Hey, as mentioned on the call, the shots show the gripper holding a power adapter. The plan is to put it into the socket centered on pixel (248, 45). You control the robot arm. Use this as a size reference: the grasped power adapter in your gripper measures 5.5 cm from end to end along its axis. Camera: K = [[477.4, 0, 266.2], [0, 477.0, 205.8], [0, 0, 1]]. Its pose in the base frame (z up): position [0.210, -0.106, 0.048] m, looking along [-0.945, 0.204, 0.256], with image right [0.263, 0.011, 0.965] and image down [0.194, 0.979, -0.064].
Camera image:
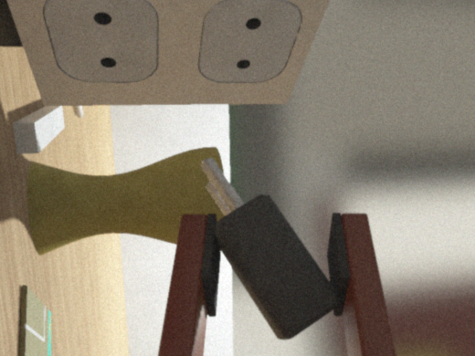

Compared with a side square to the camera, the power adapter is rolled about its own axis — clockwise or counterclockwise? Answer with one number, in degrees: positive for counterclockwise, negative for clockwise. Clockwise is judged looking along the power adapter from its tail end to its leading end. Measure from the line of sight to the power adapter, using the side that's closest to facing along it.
-7

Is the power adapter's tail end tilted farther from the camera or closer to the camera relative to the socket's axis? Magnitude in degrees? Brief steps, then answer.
If it were straight, the power adapter would be seen about 63° from end-on
It's seen about 71° from end-on
Its tail end leans 71 - 63 = 8° farther from the camera, so its leading end points closer to the camera
Answer: 8° farther

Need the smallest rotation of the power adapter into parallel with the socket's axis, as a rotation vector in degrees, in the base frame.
[-21, 15, -1]

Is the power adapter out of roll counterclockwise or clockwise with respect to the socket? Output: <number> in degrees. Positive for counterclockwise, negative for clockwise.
12

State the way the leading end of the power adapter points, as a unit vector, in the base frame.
[-0.50, -0.75, -0.43]

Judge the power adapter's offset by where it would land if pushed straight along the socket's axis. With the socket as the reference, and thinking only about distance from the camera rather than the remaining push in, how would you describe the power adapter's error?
Further from the camera than the target

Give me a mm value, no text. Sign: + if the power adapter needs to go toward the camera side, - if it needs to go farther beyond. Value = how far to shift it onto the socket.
6.6

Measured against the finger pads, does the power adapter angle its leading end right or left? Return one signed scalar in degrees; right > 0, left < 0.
-33

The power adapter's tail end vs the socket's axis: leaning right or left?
right

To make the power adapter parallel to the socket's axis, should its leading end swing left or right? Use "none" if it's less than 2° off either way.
right

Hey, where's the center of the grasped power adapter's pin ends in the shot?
(208, 172)

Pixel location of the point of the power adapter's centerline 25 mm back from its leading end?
(252, 238)

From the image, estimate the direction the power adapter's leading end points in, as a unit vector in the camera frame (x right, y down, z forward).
[-0.55, -0.81, 0.21]

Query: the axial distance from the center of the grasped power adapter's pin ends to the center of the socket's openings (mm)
41.3

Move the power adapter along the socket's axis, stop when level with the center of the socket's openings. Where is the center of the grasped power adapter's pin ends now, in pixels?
(194, 66)

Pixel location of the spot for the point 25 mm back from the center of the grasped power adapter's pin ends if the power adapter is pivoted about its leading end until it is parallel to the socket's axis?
(218, 248)
